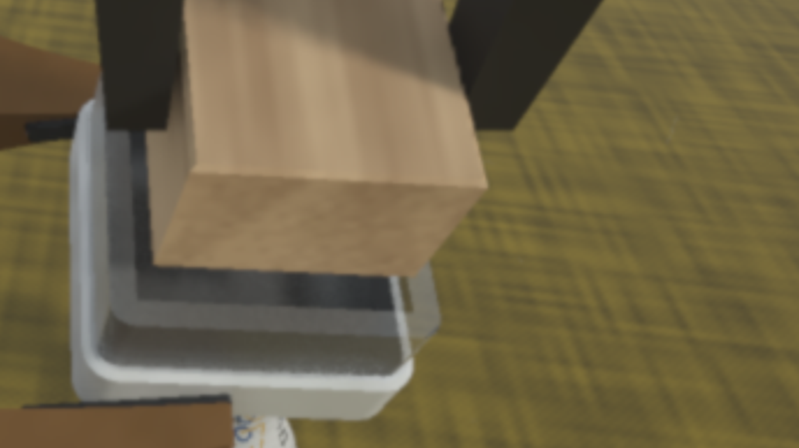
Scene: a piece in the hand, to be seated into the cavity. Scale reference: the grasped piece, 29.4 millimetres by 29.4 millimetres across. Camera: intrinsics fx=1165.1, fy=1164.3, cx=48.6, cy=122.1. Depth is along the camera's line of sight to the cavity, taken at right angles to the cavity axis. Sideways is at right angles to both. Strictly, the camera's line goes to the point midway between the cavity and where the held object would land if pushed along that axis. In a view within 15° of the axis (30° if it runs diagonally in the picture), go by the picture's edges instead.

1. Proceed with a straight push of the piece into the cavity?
Yes. It's lined up and straight, so guide it straight in.
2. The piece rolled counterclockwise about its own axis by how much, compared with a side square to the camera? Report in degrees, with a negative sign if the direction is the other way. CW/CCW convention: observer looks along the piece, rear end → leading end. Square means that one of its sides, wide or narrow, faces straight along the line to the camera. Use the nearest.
28
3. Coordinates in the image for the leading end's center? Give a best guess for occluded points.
(269, 160)
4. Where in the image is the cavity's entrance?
(262, 184)
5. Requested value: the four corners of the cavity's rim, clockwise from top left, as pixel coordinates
(126, 69), (370, 84), (413, 312), (136, 300)
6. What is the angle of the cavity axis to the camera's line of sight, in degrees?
34°
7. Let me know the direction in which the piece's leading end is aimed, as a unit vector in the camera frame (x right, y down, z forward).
[-0.10, 0.55, 0.83]
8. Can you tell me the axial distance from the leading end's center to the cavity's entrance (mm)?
4.4 mm
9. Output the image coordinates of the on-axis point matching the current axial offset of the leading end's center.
(271, 165)
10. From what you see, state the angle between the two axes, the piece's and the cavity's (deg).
0°
